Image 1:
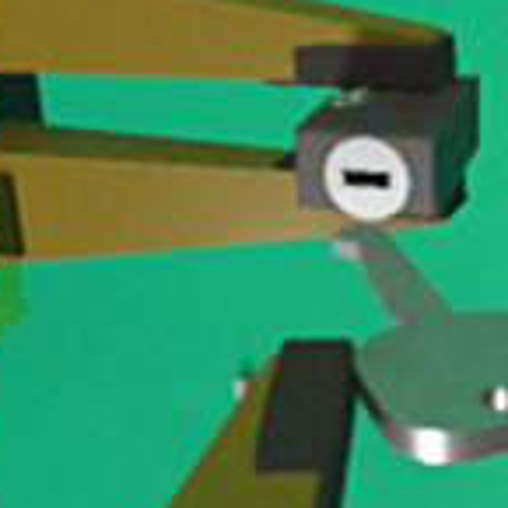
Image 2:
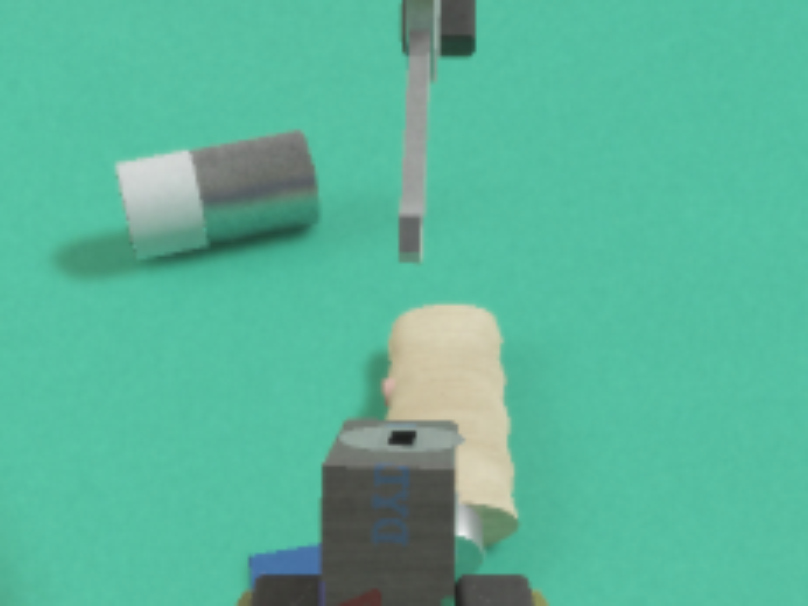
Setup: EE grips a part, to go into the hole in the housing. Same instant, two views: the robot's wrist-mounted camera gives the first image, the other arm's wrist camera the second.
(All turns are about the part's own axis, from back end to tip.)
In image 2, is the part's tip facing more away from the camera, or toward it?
Toward

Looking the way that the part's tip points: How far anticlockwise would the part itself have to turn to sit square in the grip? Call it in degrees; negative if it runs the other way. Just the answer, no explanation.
0
